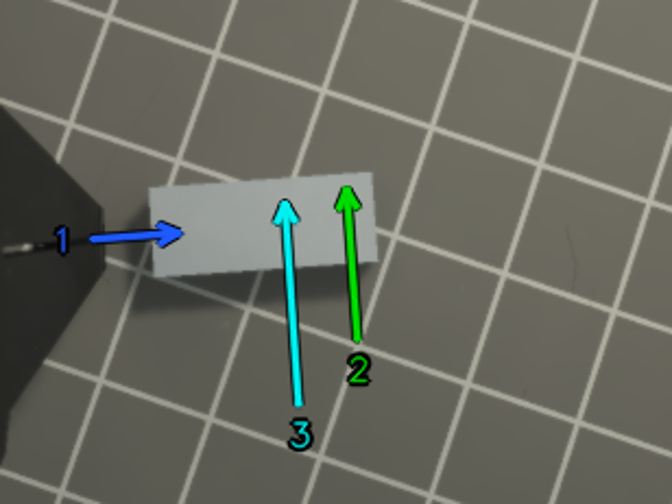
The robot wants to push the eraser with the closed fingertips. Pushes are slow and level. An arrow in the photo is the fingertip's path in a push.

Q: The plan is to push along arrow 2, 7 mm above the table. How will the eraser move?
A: It slides, and turns counterclockwise by about 40° (seen from above).

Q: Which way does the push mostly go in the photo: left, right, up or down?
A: up

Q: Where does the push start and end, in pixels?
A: From (357, 339) to (346, 190)
